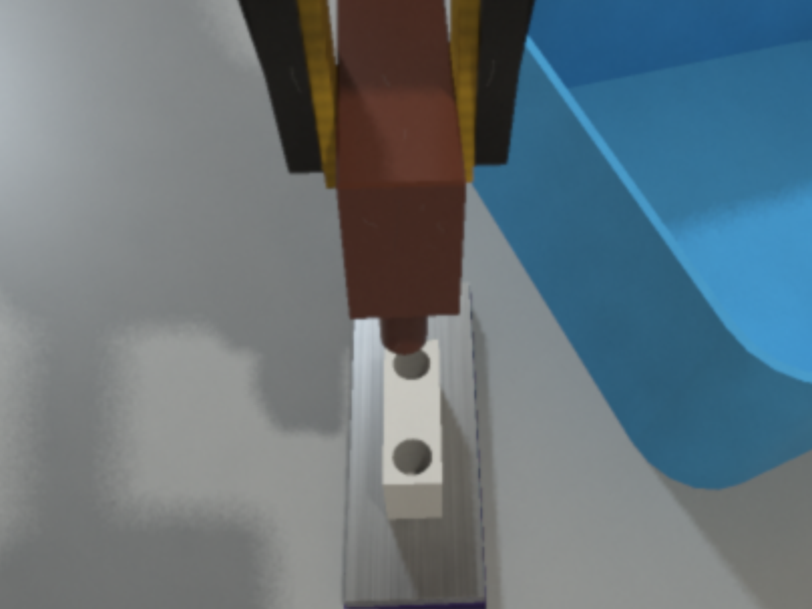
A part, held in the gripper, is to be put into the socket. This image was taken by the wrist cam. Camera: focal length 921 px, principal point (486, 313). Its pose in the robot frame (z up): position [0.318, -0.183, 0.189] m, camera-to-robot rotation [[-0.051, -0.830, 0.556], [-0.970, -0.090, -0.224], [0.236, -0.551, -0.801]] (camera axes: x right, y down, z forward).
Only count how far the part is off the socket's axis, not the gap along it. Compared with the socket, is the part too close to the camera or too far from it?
Too close
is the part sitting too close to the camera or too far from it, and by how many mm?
too close to the camera, 7 mm
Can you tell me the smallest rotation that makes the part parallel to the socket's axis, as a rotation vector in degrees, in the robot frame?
[-1, -3, 1]
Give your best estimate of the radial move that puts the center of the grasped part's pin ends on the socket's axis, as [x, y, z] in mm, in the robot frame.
[7.0, -0.3, 0.1]
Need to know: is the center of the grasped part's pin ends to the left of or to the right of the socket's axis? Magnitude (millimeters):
left, 1 mm
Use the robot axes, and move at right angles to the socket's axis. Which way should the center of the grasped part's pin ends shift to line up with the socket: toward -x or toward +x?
+x
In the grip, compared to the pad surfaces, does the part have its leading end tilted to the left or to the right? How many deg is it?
left, 1°
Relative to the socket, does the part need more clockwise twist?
Yes.
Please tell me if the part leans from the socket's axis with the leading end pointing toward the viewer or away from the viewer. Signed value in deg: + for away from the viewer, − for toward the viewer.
-3
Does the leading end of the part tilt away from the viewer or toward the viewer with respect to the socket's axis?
toward
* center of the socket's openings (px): (412, 408)
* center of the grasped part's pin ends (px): (400, 280)
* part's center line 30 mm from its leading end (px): (396, 128)
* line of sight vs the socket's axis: 28°
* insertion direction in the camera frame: [-0.04, 0.56, 0.83]
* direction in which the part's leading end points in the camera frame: [-0.06, 0.61, 0.79]
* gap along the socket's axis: 54 mm
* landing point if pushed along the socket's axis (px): (410, 440)
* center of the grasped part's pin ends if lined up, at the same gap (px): (402, 244)
